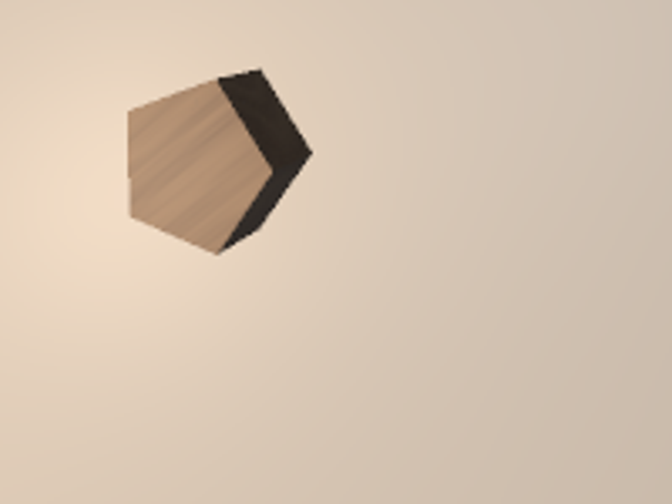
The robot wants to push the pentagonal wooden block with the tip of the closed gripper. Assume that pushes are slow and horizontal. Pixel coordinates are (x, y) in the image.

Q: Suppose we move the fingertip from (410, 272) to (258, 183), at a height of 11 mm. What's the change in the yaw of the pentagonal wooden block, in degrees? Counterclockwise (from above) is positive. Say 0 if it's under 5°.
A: 0
